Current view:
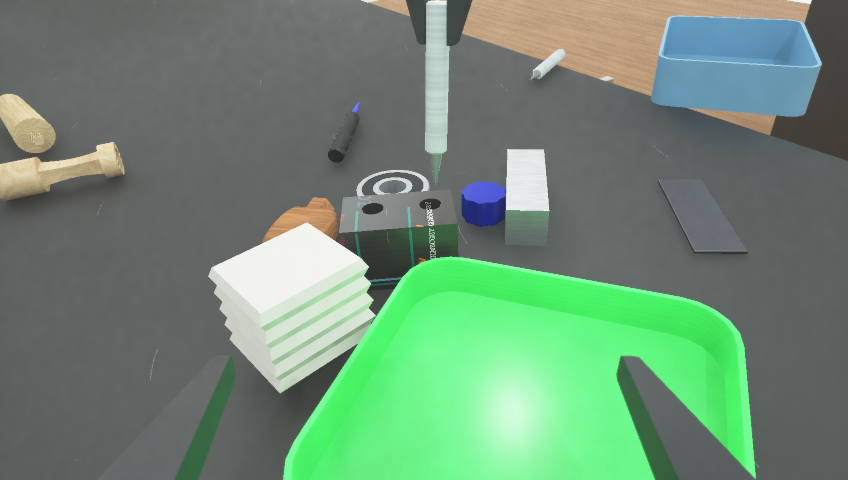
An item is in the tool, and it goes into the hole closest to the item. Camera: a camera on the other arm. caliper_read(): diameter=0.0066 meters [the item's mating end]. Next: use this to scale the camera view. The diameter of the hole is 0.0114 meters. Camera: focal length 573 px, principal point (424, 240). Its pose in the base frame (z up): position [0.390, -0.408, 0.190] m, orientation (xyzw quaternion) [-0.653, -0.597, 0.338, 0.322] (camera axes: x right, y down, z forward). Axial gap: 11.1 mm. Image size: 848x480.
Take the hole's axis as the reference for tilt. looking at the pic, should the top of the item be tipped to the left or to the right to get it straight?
left
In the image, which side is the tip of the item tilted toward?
Left
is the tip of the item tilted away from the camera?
no
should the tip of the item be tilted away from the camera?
yes
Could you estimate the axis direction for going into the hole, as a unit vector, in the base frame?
[0.00, 0.00, -1.00]
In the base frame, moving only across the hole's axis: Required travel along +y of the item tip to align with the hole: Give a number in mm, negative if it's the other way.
-3.2
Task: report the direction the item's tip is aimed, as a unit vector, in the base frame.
[0.13, -0.07, -0.99]
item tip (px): (435, 184)
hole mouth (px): (430, 204)
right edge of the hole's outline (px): (441, 203)
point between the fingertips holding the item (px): (438, 44)
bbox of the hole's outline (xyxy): [419, 198, 441, 209]
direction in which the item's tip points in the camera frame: [-0.01, 0.89, 0.45]
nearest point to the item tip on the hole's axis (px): (429, 185)
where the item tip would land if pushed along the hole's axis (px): (436, 203)
